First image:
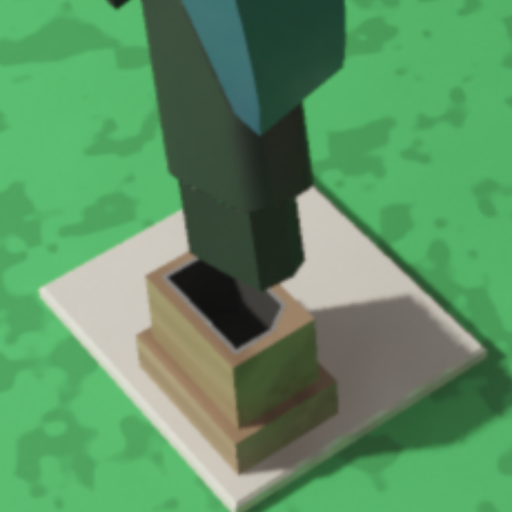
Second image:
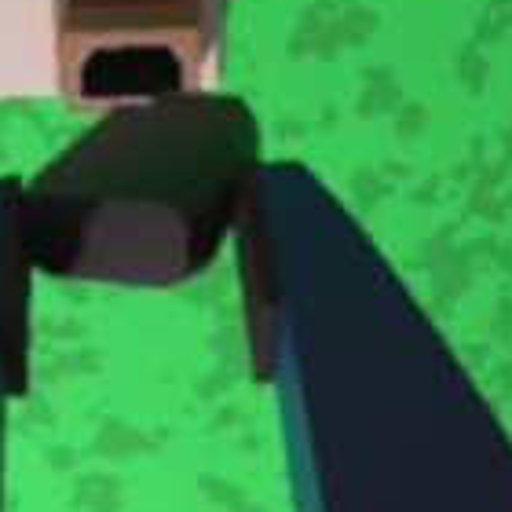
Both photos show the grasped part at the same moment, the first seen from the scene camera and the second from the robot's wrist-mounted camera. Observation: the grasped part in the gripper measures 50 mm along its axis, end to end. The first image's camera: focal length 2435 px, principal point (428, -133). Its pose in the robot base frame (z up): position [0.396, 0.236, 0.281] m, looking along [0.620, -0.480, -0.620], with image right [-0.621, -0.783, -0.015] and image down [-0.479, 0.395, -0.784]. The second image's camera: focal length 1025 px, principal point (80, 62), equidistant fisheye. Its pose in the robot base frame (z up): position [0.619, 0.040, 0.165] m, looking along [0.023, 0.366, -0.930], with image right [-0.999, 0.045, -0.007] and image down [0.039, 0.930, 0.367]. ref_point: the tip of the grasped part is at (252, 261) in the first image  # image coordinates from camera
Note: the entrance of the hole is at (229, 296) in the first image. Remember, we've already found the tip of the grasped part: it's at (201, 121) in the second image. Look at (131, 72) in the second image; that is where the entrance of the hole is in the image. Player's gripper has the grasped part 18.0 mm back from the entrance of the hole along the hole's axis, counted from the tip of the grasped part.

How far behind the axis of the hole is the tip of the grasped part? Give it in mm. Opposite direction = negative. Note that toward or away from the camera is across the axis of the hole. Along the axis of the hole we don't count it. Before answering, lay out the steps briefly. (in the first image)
The first image: tip at (252, 261), hole at (229, 296)
The second image: tip at (201, 121), hole at (131, 72)
Let g be the gap along the axis, d the offset away from the first image's camera, and s the offset to the right in the first image
s ≈ 4.0 mm
In the first image it looks 4.7 mm out along the axis: 0.67 g + 0.74 d - 0.01 s = 4.7
In the second image it looks 9.1 mm out along the axis: 0.38 g - 0.53 d - 0.76 s = 9.1
Solving: g = 18.1 mm, d = -10.0 mm
Answer: -10.0
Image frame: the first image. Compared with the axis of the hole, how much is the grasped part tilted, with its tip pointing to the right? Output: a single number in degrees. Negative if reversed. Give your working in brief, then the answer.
Tip at (252, 261)
20 mm back along its center line: (234, 135)
If it were straight, that would be at (243, 163)
The difference has a component of 7.2 px to the left
At about 7.1 px/mm, that's 7.2 / 7.1 = 1.0 mm
Its rear end leans asin(1.0 / 20) = 3° that way, so its tip points to the right
Answer: 3
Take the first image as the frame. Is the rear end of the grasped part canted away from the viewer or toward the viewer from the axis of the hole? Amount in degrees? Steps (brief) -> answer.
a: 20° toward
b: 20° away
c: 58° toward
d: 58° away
If it were straight, the grasped part would be seen about 43° from end-on
It's seen about 63° from end-on
Its rear end leans 63 - 43 = 20° away from the viewer, so its tip points toward the viewer
Answer: b
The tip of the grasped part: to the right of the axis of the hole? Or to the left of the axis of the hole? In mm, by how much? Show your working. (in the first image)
Tip at (252, 261), hole at (229, 296)
Gap along the axis ≈ 18.0 mm
Pushed straight in, it lands at (259, 343)
Its miss has a component of 26.3 px to the right
Scale that way ≈ 6.63 px/mm
Offset = 26.3 / 6.63 = 4.0 mm
Answer: right, 4.0 mm
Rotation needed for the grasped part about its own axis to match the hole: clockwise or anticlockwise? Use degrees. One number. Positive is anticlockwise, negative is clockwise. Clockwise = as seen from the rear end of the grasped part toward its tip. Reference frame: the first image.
-2
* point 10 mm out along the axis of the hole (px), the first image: (224, 251)
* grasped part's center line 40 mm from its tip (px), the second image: (127, 212)
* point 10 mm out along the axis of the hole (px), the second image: (133, 94)
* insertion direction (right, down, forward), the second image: [0.01, -0.37, 0.93]
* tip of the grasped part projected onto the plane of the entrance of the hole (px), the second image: (191, 78)
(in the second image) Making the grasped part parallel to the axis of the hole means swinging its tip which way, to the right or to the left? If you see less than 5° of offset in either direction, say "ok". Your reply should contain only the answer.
left
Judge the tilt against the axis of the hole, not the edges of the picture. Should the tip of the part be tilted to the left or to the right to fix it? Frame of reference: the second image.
The tip should be tilted to the left.
